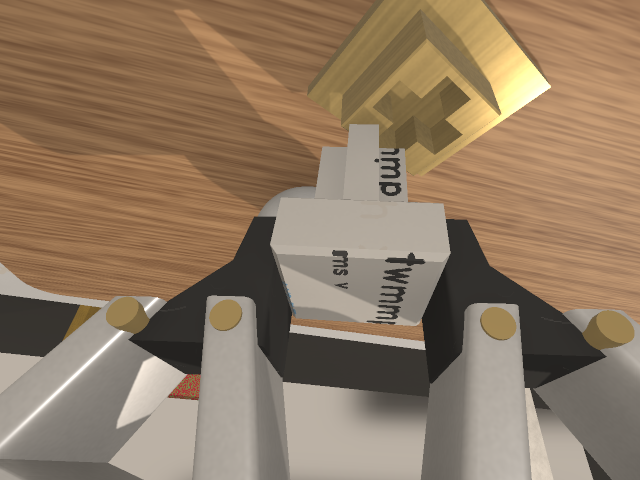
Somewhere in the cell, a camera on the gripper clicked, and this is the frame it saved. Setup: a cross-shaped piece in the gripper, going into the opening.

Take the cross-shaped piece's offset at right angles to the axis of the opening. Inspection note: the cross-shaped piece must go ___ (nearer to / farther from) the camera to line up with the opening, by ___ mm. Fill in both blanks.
Nearer to, 7.6 mm
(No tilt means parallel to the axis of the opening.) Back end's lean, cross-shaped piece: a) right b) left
b
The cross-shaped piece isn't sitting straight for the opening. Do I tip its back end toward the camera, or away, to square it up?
Away
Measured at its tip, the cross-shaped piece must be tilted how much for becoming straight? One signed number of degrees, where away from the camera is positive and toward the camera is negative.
-2°
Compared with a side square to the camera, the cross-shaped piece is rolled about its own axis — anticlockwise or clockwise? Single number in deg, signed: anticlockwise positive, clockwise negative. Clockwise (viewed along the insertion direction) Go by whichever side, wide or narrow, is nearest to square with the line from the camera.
0
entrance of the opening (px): (419, 121)
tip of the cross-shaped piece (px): (362, 158)
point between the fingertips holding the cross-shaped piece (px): (357, 249)
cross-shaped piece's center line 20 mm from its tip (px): (359, 222)
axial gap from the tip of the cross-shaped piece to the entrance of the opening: 1.5 mm
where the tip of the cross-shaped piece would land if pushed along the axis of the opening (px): (362, 154)
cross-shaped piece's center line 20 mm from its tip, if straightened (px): (362, 224)
